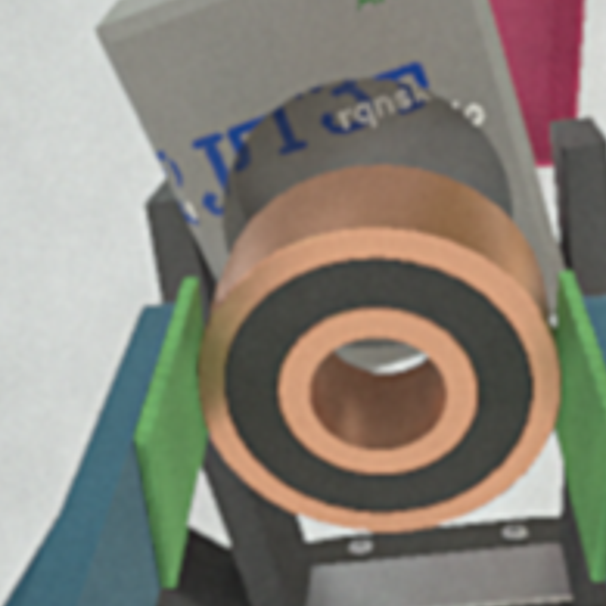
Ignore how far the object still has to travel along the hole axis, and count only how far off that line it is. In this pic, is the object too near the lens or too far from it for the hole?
Too far
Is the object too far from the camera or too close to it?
Too far from the camera, by 2.6 mm.
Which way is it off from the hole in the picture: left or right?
Right
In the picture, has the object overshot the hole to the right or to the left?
It has overshot to the right.
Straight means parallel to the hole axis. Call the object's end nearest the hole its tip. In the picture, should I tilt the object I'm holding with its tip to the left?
Yes
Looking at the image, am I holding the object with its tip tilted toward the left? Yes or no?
No
